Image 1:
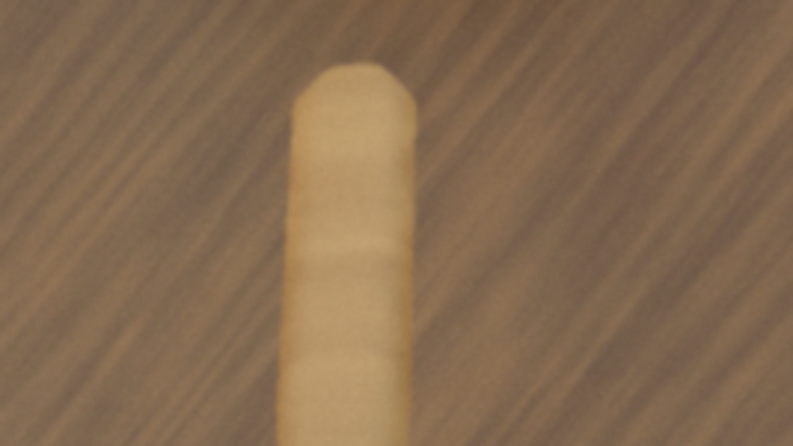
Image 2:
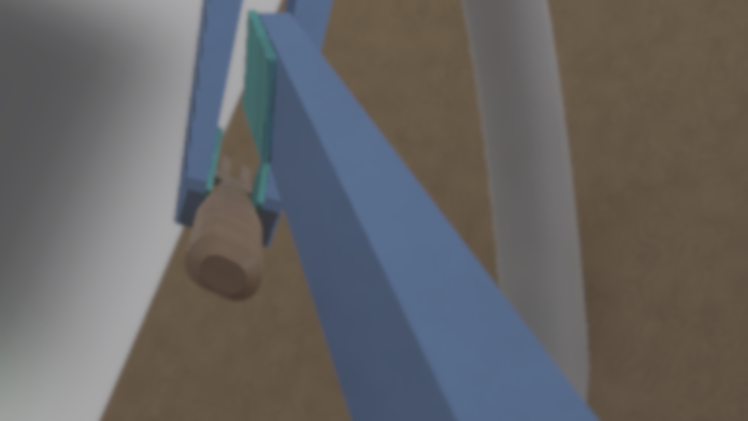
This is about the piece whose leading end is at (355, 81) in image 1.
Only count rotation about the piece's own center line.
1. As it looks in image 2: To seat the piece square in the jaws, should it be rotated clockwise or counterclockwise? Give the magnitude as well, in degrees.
Counterclockwise, 11 degrees
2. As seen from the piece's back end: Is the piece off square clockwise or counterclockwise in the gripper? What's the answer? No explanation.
Counterclockwise
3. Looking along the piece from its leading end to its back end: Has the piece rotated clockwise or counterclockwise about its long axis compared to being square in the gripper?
Clockwise
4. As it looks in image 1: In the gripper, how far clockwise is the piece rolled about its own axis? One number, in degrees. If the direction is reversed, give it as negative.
-11
